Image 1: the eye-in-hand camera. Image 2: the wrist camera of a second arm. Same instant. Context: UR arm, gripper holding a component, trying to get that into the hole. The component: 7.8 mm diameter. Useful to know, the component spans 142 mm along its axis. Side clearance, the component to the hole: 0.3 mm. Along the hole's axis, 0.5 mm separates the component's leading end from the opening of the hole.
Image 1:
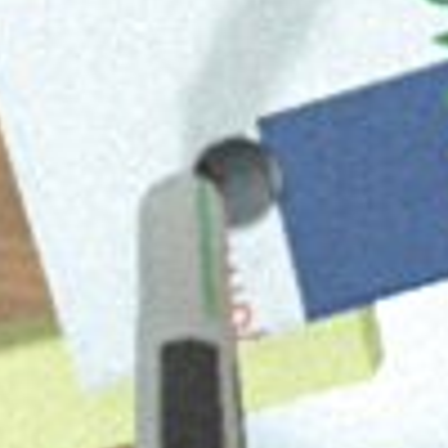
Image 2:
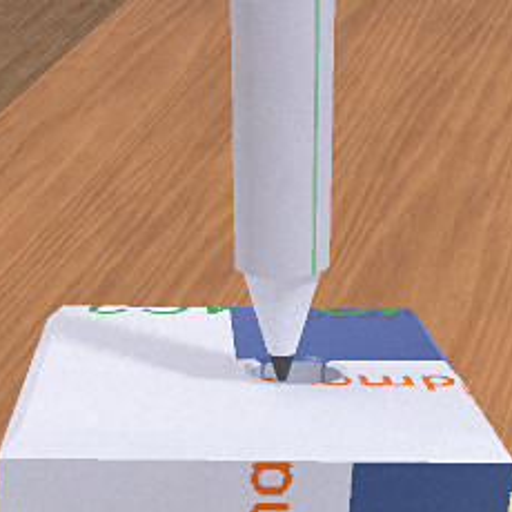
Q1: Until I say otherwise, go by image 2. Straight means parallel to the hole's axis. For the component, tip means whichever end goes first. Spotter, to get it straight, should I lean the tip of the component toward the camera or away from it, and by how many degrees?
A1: Toward the camera, 4°

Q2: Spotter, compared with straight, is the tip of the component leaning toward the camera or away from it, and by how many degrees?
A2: Away from the camera, 4°

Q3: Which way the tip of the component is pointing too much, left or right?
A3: It points too much to the right.

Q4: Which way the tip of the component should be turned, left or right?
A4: It should be turned to the left.

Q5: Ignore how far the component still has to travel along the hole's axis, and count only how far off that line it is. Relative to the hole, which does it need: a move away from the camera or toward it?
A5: away

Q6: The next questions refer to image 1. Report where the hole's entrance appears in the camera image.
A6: [236, 184]

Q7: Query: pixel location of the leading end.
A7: [179, 185]

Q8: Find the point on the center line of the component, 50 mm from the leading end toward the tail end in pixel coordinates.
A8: [187, 373]

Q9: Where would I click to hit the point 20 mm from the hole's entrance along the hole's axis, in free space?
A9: [260, 257]

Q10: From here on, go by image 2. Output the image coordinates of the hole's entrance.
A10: [296, 369]

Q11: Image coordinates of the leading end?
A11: [281, 379]

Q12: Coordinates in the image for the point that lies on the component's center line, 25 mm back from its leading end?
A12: [282, 69]

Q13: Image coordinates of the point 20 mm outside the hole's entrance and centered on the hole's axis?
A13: [308, 133]

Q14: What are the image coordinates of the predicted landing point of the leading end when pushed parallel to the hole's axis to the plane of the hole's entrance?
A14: [281, 385]

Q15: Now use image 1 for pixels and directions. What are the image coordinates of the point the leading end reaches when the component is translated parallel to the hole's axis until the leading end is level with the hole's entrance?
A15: [179, 183]
